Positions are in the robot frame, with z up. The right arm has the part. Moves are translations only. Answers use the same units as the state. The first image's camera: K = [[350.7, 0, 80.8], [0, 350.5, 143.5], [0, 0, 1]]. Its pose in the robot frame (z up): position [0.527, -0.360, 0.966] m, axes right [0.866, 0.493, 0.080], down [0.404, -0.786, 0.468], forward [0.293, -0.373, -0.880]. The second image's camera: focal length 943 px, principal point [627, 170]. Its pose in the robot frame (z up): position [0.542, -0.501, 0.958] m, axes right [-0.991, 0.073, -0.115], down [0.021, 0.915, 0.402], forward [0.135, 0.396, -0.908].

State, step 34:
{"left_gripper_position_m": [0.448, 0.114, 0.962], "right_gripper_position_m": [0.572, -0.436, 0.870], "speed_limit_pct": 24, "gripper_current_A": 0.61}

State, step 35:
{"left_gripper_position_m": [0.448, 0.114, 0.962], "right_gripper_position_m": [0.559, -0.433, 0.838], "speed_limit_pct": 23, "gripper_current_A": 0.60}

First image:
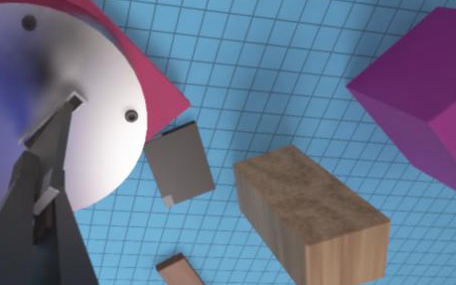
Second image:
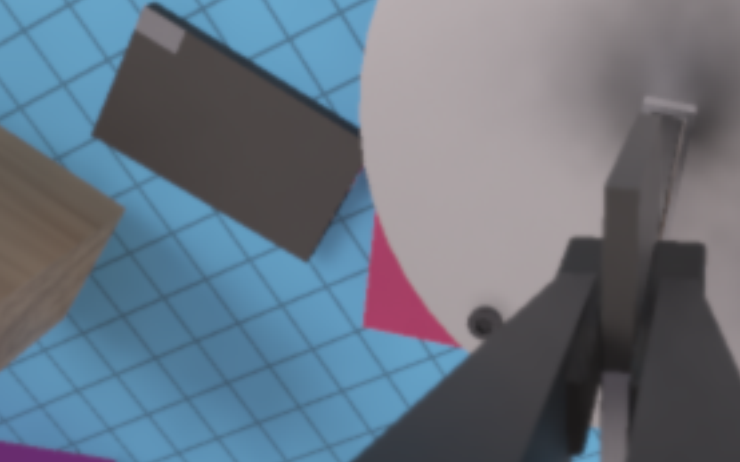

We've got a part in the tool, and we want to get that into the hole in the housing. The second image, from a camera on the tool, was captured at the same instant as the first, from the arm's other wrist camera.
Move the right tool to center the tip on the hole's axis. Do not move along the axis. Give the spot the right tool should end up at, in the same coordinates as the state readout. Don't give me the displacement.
[0.559, -0.432, 0.838]
